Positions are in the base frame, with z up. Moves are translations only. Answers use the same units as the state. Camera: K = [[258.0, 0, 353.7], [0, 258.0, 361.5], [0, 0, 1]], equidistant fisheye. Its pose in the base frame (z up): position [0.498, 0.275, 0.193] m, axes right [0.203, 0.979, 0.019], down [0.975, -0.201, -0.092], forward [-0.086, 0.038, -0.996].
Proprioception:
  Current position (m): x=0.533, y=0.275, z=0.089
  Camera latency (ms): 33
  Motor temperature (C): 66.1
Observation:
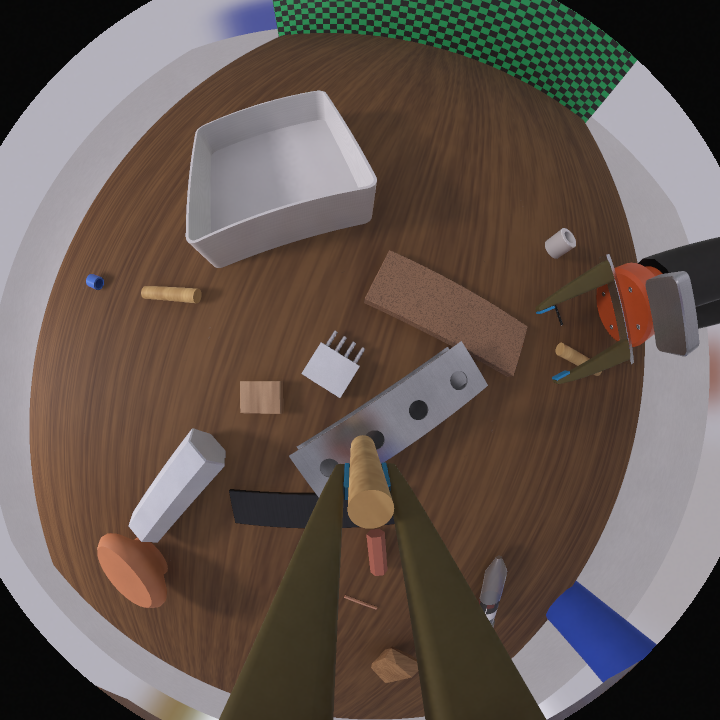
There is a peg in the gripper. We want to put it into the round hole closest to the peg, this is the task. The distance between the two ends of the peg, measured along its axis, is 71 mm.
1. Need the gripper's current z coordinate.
0.089 m
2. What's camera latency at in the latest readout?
33 ms
